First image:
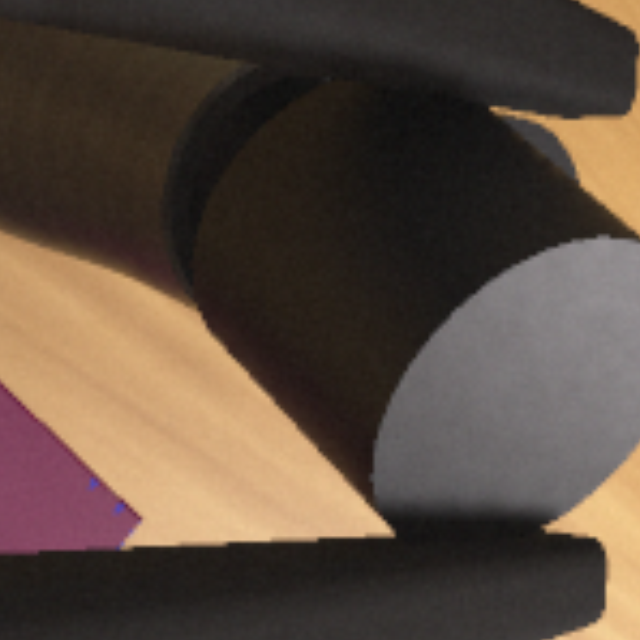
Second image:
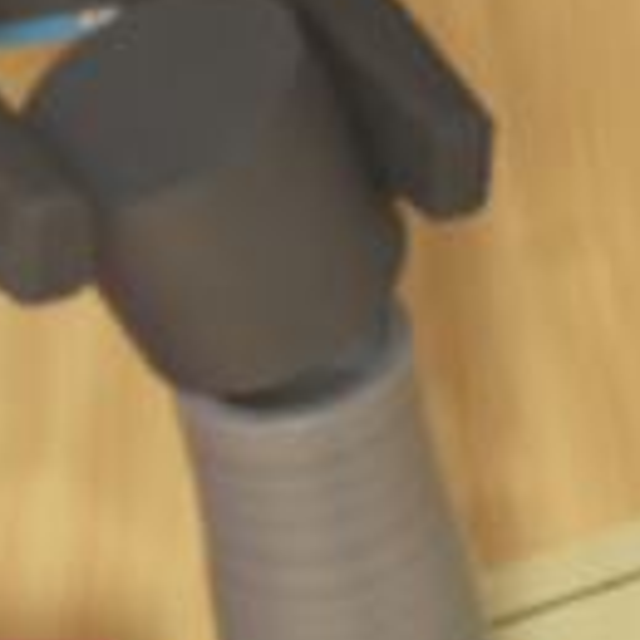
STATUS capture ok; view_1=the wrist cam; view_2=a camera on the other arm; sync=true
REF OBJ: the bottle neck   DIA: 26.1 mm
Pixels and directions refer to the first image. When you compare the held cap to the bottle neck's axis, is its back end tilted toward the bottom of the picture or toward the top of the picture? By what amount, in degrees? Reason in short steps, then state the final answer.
Leading end at (352, 223)
20 mm back along its center line: (485, 352)
If it were straight, that would be at (509, 291)
The difference has a component of 65.5 px toward the bottom of the picture
At about 12.41 px/mm, that's 65.5 / 12.41 = 5.3 mm
Its back end leans asin(5.3 / 20) = 15° that way, so its leading end points toward the top of the picture
Answer: Down, 15 degrees
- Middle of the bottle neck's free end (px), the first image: (294, 195)
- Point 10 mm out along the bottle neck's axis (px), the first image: (365, 226)
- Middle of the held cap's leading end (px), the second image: (271, 281)
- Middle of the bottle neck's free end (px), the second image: (288, 344)
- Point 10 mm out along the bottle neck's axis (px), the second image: (270, 266)
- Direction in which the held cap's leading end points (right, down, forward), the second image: [0.34, 0.67, 0.66]
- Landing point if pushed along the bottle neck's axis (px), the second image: (286, 345)
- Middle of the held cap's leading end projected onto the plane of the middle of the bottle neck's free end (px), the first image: (293, 198)
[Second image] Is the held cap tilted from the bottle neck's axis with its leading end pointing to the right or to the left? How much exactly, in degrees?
Right, 15 degrees
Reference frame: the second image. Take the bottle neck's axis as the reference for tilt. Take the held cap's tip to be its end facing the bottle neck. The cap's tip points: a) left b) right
b
